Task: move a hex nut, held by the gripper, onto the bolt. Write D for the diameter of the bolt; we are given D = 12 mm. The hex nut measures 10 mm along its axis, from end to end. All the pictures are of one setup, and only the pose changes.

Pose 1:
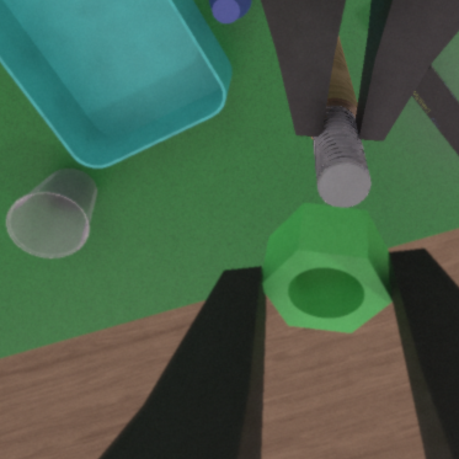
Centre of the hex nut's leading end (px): (329, 243)
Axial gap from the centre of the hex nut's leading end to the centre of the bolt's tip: 0.017 m

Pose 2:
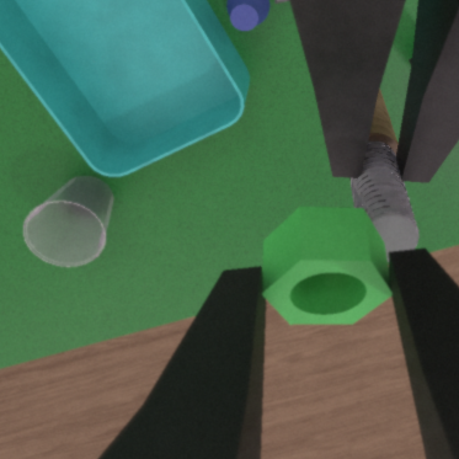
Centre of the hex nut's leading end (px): (324, 239)
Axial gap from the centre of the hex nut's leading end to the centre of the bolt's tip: 0.004 m
